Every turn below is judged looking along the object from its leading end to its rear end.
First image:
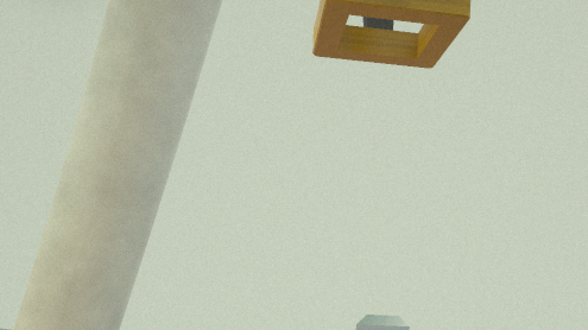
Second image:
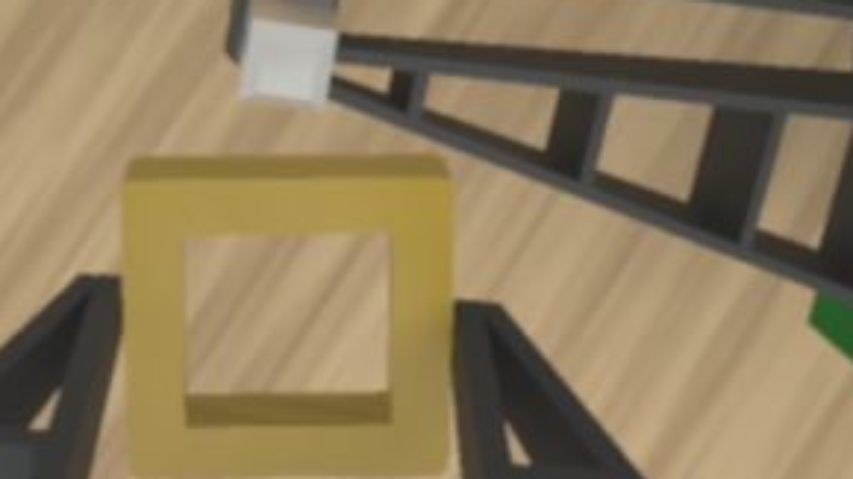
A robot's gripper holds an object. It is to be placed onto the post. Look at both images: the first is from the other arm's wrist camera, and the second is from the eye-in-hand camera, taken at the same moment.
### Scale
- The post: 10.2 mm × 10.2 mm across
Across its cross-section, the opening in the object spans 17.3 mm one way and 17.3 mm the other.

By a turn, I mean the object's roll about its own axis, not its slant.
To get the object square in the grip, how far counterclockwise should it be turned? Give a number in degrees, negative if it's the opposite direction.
3.6

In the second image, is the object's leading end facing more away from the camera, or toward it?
Away

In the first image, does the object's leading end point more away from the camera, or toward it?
Toward
